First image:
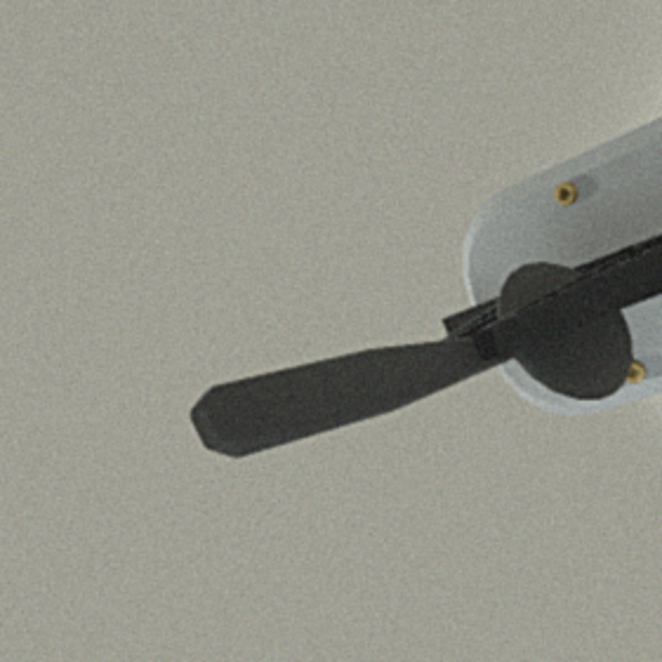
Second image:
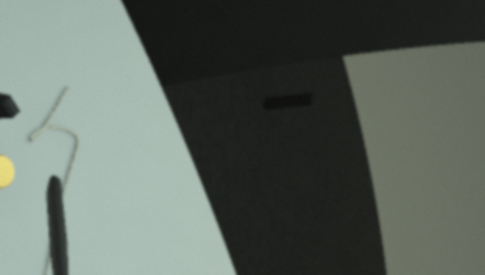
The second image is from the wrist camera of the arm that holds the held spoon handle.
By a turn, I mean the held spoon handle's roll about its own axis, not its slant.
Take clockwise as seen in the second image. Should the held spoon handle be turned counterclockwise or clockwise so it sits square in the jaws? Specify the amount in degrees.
Counterclockwise, 12 deg

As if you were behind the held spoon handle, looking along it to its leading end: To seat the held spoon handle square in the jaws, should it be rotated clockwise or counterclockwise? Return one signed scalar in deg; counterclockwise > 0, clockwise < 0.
+12

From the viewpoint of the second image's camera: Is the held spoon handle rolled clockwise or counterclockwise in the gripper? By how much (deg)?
Clockwise, 12 deg

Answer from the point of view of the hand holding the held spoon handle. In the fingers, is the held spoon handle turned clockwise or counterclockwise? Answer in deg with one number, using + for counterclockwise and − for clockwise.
-12
